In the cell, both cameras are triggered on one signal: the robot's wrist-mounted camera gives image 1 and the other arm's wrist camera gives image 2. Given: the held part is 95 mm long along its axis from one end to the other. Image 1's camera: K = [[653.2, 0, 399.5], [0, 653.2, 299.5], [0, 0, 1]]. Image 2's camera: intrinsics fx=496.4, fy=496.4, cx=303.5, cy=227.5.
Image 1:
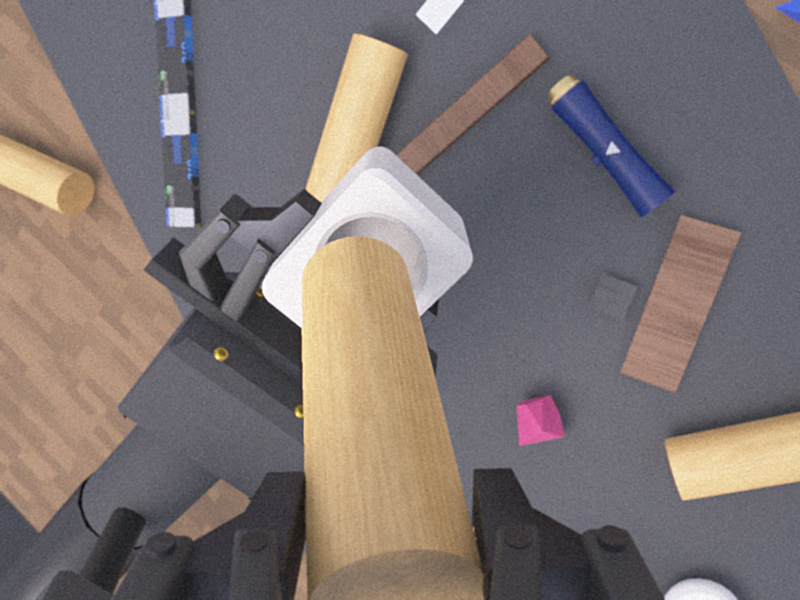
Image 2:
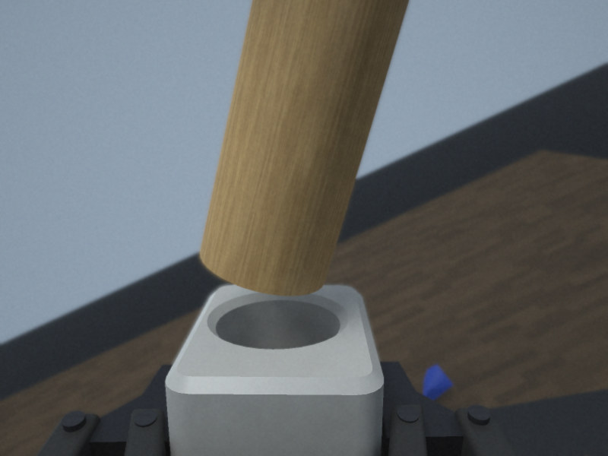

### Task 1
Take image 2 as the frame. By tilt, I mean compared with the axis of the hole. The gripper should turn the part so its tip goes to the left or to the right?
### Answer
So the tip goes to the right.
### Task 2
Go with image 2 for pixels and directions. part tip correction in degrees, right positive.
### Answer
14
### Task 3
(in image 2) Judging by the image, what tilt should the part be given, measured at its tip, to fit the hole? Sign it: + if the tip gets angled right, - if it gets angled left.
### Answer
14°
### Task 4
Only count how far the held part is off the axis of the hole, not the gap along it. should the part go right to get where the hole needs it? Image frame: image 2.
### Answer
yes
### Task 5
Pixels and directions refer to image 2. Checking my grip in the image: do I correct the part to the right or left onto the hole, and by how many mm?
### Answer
Right, 3.4 mm
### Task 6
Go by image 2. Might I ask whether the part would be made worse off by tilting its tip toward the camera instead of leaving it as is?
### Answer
No
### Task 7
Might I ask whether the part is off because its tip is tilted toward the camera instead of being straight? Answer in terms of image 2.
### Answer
No
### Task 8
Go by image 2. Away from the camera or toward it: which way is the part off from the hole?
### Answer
toward
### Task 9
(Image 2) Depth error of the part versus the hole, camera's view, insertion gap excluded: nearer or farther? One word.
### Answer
nearer
